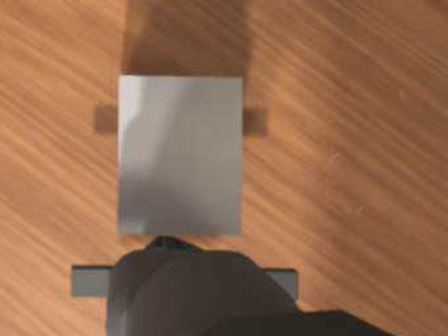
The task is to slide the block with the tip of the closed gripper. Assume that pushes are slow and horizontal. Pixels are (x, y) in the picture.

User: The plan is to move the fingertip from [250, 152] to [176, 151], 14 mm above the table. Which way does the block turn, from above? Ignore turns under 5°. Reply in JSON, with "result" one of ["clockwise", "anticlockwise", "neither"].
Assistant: {"result": "neither"}
